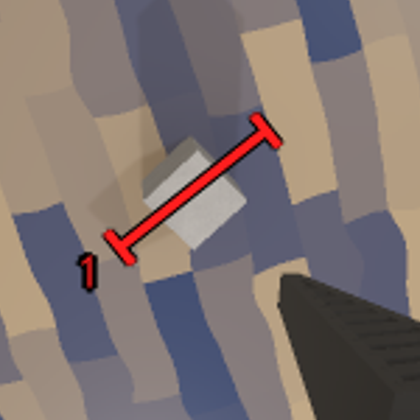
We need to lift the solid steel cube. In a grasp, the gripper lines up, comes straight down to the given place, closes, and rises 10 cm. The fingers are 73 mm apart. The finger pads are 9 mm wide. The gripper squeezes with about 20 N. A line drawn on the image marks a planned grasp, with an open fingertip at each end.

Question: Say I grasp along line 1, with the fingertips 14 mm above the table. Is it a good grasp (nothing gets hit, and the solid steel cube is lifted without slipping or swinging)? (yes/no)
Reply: yes
